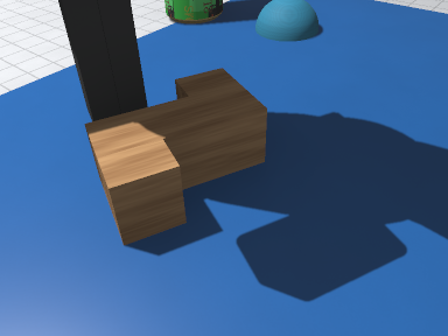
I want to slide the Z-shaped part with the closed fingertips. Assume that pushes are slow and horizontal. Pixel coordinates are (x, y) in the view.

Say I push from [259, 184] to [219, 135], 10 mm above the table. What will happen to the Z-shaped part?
It slides, and turns counterclockwise by about 35° (seen from above).
